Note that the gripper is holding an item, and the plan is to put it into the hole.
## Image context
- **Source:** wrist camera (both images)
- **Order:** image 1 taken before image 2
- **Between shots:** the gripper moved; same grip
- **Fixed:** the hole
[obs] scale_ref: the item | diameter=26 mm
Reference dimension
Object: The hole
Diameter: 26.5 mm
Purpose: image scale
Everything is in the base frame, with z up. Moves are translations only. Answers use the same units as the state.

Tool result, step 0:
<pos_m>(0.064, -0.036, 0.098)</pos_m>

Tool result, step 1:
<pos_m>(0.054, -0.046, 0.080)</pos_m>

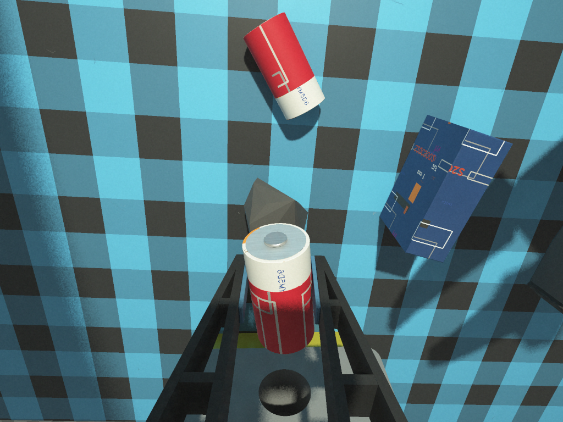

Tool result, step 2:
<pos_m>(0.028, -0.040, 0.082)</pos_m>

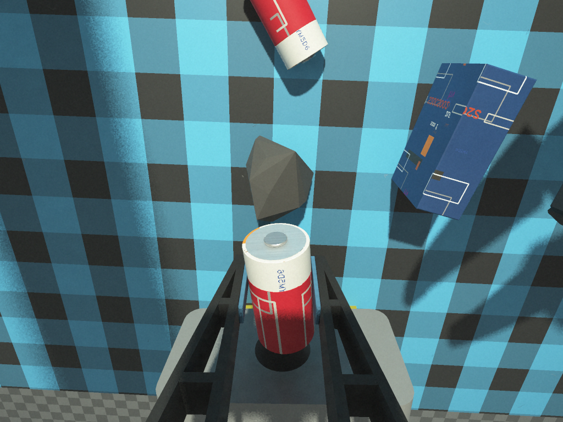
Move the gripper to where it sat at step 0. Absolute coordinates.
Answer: (0.064, -0.036, 0.098)
